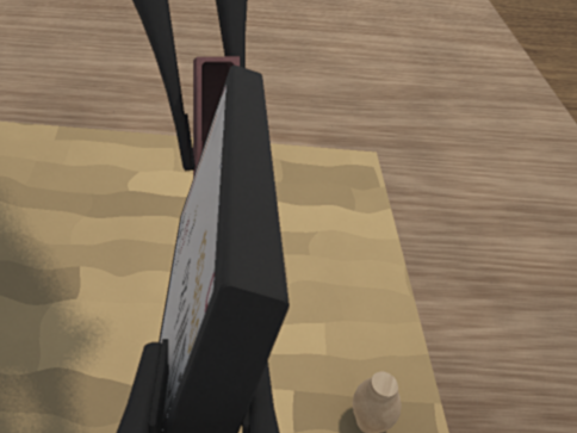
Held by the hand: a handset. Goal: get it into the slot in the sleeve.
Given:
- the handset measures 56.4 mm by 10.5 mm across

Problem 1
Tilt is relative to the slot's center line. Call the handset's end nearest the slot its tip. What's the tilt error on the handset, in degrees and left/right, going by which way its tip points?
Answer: 5.9° right
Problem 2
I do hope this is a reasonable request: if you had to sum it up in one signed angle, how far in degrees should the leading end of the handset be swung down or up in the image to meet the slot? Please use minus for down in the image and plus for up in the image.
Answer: -16.9°
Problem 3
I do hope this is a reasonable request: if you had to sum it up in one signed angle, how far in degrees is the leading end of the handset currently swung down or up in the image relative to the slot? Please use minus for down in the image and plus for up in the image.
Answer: +16.9°
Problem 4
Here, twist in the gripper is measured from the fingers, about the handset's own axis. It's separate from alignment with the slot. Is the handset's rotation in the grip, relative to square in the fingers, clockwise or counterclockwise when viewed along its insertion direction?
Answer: Clockwise
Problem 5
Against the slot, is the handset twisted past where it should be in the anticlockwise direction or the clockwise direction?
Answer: clockwise
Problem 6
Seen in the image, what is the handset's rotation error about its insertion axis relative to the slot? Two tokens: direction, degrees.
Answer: clockwise 17.5
